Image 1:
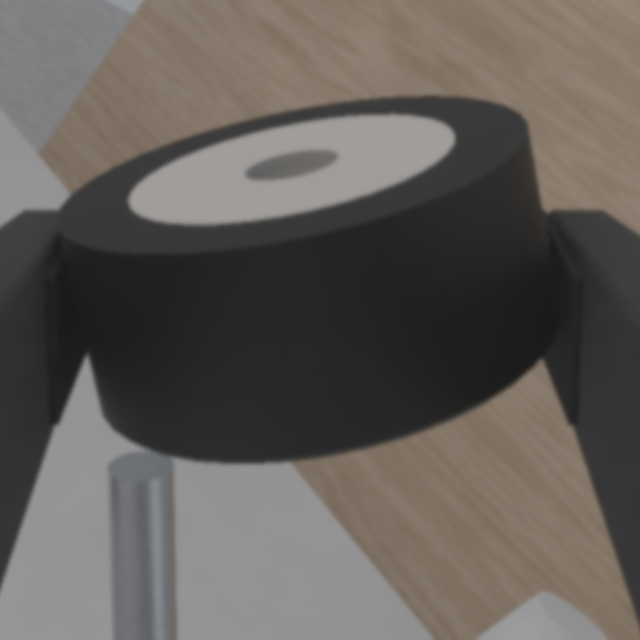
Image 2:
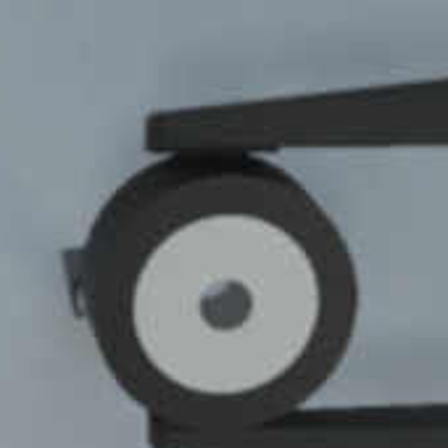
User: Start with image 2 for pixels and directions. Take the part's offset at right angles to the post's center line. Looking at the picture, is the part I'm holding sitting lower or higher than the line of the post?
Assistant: higher
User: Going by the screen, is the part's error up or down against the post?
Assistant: The error is up on the screen.
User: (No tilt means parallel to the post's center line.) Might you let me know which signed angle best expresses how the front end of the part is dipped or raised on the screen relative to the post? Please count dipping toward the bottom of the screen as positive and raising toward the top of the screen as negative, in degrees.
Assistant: -11°
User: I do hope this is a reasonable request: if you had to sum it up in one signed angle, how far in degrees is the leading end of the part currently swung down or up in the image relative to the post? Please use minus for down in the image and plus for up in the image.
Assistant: +11°
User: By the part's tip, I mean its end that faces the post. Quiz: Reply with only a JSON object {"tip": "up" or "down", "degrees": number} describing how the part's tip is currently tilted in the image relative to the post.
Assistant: {"tip": "up", "degrees": 11}
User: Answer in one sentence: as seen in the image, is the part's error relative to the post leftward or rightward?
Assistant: Its error is rightward.
